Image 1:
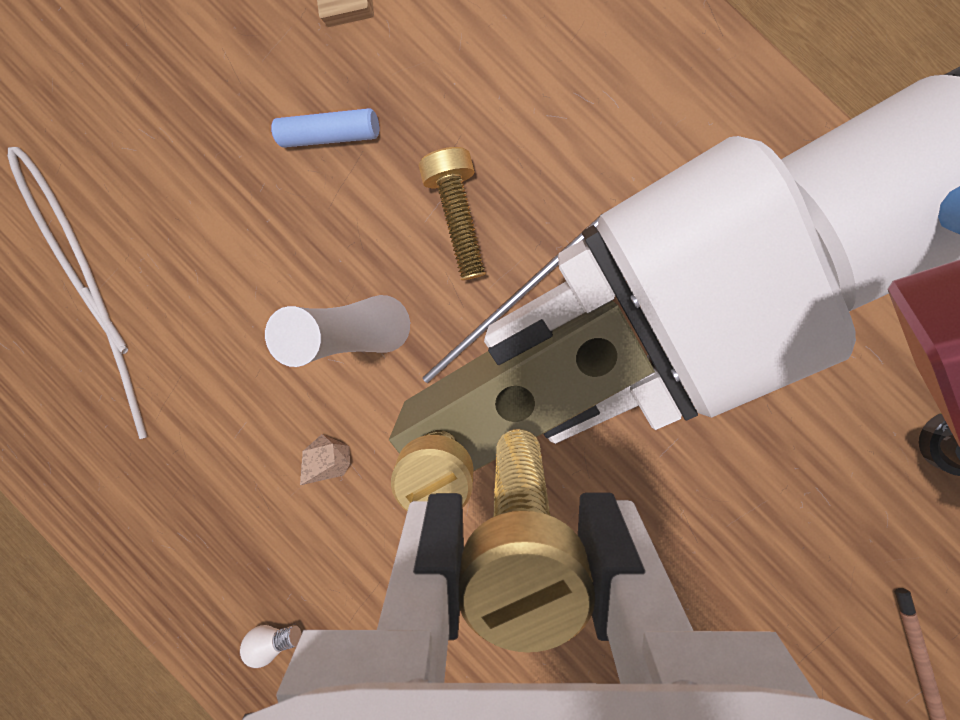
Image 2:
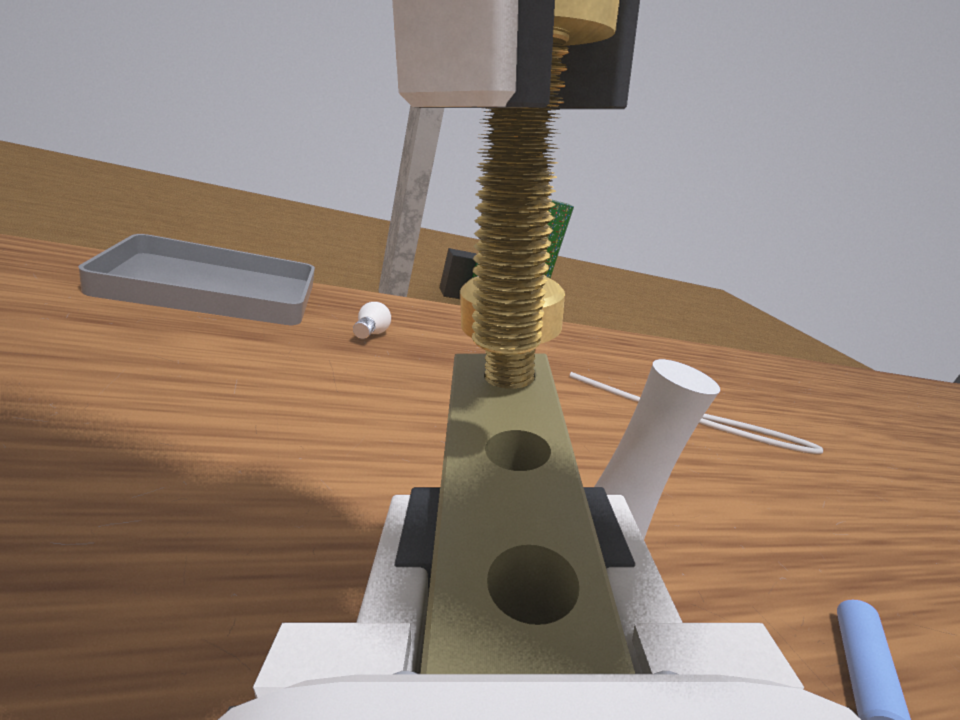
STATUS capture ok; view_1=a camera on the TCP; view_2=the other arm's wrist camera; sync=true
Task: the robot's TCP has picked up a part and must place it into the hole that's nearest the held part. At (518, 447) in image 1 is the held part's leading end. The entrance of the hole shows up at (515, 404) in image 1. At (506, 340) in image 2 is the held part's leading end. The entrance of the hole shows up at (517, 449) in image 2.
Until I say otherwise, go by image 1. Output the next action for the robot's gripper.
Shift the part 0.7 mm to the right and 4.2 mm nearer to the camera. Then push it straight in.
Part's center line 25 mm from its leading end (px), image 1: (520, 487)
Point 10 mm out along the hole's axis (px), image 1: (516, 414)
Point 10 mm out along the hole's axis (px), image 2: (519, 415)
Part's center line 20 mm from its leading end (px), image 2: (511, 252)
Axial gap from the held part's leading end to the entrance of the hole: 28.6 mm
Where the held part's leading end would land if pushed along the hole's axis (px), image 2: (503, 443)
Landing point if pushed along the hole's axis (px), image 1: (514, 413)

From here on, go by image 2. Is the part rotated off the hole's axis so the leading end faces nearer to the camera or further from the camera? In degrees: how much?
1° nearer
